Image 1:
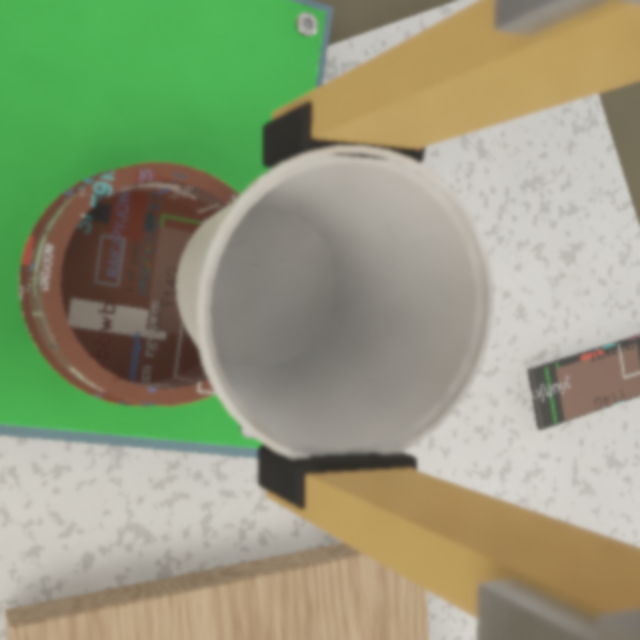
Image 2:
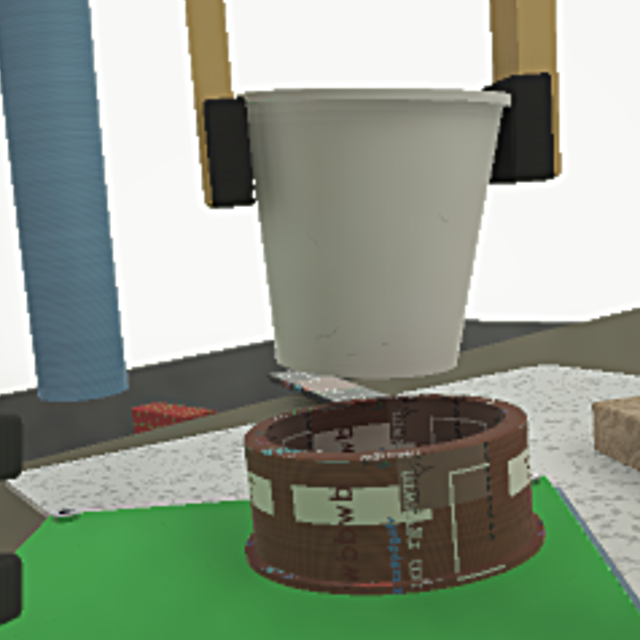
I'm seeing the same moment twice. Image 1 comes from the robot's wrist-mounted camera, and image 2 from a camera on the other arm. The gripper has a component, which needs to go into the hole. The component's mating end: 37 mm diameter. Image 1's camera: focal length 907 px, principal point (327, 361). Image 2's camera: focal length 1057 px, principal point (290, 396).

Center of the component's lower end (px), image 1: (260, 287)
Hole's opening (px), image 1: (167, 285)
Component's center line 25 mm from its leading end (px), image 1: (298, 296)
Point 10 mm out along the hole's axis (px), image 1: (179, 283)
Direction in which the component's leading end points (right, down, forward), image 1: [-0.37, -0.15, 0.92]
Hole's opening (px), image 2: (383, 422)
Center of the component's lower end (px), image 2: (366, 360)
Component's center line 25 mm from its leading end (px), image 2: (369, 238)
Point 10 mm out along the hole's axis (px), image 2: (378, 370)
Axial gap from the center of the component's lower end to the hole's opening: 9.5 mm
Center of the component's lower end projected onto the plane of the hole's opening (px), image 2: (370, 405)
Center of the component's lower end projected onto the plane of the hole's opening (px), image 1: (245, 288)

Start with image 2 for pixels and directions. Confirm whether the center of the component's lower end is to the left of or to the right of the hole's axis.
Left

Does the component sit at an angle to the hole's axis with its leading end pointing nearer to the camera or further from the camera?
Further

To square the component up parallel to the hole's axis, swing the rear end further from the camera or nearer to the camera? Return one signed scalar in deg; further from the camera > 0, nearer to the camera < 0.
2

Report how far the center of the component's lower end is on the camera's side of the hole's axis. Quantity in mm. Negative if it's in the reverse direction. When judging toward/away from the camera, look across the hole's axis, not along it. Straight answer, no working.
-18.0

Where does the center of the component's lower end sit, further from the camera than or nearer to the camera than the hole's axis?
Further

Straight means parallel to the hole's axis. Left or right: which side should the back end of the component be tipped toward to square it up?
Left

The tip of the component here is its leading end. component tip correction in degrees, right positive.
6

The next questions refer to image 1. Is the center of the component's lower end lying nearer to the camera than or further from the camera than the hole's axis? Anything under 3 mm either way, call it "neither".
Further

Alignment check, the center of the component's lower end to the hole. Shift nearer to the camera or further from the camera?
Nearer
